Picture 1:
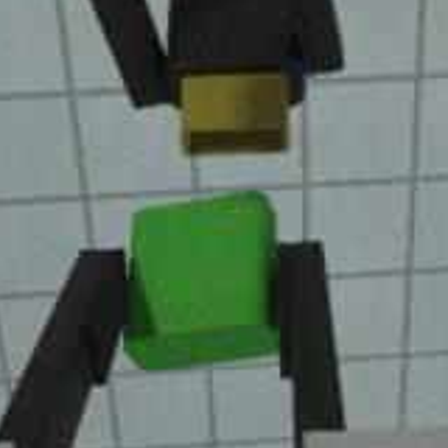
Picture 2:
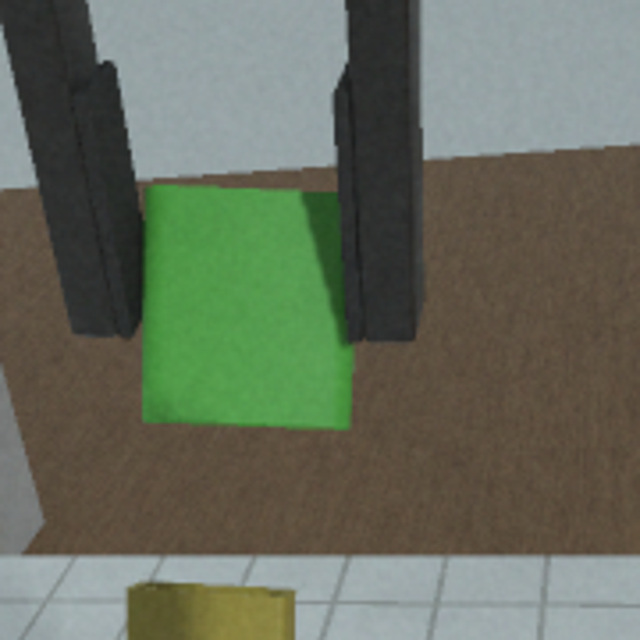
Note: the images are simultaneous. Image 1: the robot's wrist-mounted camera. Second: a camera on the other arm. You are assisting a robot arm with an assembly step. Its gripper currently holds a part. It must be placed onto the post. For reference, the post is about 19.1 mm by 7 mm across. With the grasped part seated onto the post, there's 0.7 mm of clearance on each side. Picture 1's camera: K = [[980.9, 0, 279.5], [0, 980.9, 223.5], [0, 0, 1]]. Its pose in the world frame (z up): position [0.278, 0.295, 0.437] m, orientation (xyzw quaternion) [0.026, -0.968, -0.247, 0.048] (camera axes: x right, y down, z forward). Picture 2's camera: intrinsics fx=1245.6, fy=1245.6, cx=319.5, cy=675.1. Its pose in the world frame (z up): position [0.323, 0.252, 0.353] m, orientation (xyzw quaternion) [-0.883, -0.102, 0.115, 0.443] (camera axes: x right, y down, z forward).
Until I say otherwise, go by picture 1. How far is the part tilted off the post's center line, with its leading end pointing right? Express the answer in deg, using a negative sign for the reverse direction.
+0.2

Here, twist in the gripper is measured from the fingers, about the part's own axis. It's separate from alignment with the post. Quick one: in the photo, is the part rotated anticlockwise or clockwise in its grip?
It's rotated anticlockwise in its grip.

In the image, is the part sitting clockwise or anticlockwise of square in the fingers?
anticlockwise

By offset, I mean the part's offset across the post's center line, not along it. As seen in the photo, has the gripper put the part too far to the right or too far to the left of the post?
It has put it too far to the left.

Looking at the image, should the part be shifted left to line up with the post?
No

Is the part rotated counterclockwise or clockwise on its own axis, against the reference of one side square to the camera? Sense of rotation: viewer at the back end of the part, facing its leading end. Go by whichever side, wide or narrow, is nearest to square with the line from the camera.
counterclockwise

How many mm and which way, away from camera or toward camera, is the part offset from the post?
3.0 mm toward the camera.

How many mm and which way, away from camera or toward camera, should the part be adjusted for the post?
3.0 mm away from the camera.

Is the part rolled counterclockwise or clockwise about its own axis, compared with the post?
counterclockwise

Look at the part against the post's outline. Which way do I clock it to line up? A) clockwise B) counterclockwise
A
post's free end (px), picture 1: (235, 141)
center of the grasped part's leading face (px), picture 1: (205, 217)
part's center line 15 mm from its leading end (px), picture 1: (203, 296)
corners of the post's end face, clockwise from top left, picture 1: (179, 130), (289, 126), (290, 152), (183, 156)
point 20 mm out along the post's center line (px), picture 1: (235, 234)
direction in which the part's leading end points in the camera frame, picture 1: [-0.02, -0.81, 0.58]
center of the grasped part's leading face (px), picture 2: (247, 425)
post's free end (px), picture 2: (212, 588)
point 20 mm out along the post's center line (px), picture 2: (214, 414)
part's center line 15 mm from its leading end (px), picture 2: (250, 285)
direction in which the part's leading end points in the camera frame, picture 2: [-0.04, 0.98, 0.20]
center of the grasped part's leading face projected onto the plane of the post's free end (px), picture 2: (244, 594)
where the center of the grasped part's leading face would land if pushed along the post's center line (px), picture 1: (207, 130)
